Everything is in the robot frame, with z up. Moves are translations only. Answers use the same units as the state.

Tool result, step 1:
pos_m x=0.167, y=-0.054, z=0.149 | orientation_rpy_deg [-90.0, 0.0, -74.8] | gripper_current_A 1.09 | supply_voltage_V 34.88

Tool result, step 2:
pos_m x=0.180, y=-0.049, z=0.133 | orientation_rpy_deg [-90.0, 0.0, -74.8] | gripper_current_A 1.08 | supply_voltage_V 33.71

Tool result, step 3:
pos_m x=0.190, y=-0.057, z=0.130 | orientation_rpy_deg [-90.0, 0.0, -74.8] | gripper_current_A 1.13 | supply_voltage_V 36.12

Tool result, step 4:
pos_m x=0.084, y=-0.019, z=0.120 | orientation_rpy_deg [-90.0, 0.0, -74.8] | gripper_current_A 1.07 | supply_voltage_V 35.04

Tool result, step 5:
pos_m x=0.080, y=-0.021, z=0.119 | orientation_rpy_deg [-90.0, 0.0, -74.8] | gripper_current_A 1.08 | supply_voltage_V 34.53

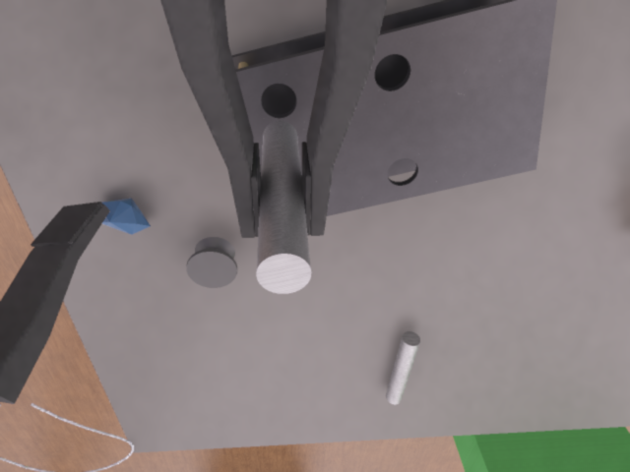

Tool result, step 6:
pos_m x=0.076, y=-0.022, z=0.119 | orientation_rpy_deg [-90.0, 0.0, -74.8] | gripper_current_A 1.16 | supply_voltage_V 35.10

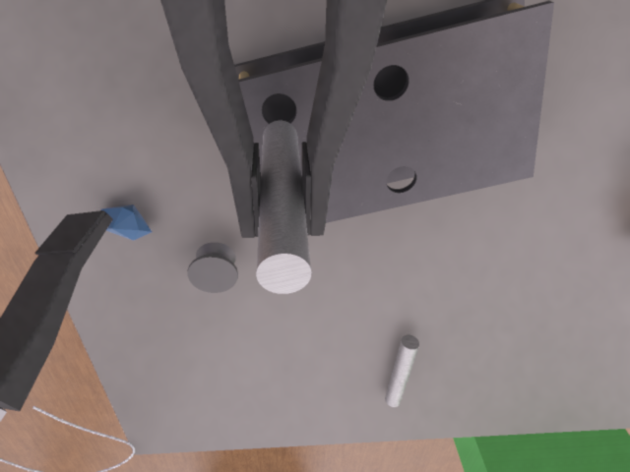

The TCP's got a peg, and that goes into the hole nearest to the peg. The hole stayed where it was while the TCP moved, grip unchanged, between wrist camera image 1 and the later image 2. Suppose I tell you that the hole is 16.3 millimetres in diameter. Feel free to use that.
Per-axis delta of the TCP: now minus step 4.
x=-0.008, y=-0.003, z=-0.001
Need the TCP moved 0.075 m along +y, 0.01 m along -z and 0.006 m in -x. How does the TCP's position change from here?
x=-0.006, y=0.075, z=-0.010
